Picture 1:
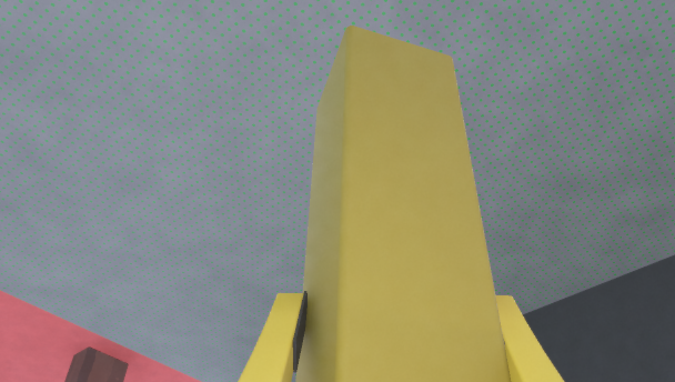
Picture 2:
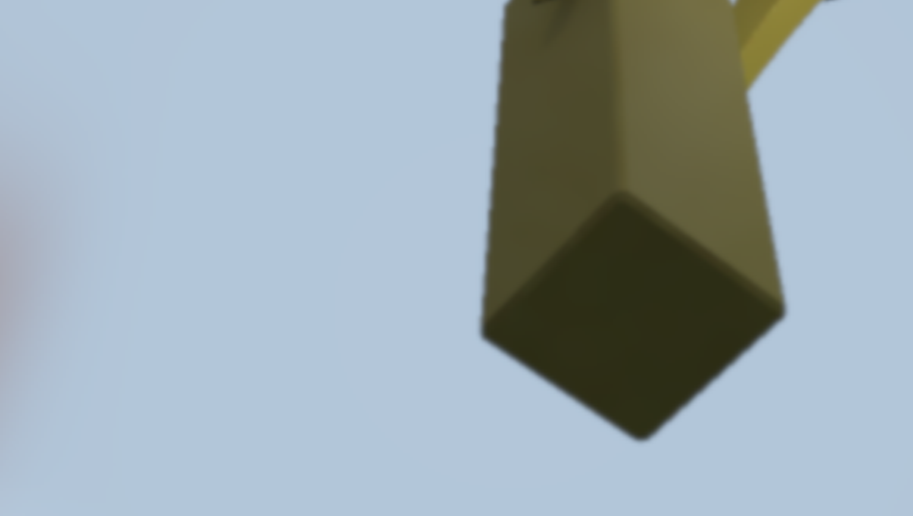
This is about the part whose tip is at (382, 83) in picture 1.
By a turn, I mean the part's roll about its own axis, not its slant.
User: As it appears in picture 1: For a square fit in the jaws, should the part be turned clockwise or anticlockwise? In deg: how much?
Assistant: 19° anticlockwise
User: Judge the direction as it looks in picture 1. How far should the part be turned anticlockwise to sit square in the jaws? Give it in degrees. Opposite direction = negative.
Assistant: 19
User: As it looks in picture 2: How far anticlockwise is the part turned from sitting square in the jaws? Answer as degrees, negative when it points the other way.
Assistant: 19
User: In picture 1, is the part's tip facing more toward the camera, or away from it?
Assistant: away
